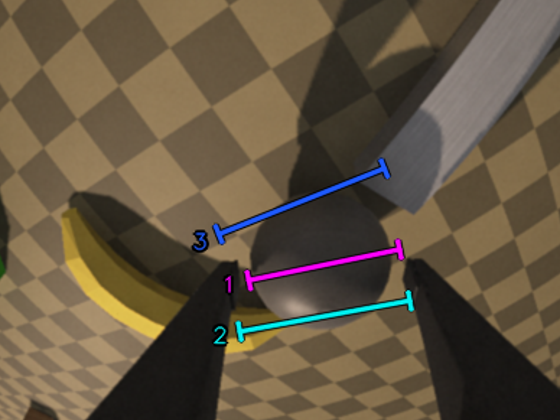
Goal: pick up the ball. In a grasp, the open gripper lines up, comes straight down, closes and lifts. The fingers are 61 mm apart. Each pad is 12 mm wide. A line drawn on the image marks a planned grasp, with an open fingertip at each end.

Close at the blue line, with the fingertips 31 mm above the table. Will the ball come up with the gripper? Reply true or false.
false
